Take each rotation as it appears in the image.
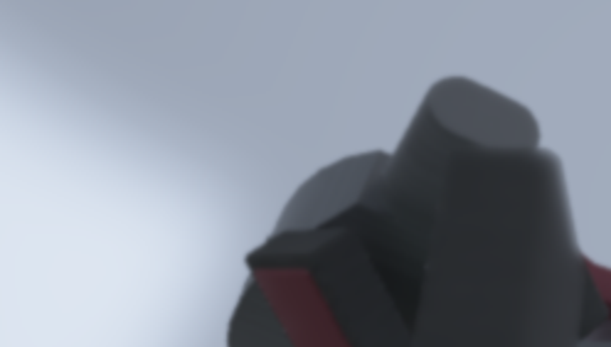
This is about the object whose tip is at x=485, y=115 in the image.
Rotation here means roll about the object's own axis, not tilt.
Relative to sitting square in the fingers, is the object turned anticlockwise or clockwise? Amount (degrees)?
29° anticlockwise
